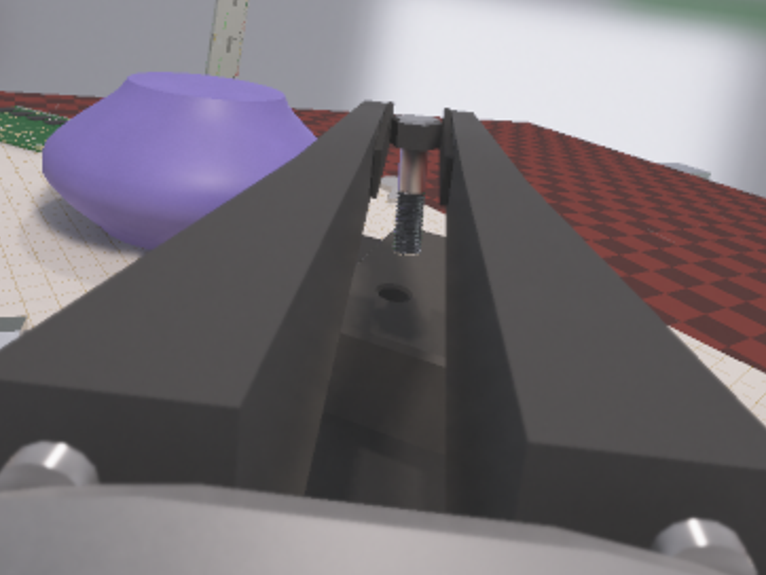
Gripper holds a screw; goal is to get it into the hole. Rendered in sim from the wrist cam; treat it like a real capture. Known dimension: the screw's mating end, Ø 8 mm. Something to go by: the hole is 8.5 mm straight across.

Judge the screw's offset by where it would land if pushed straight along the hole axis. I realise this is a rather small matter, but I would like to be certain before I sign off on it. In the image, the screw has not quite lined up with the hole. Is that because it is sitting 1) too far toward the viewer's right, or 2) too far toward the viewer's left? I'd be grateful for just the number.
1
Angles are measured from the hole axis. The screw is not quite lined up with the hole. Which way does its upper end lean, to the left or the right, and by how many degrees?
To the left, 5.2°
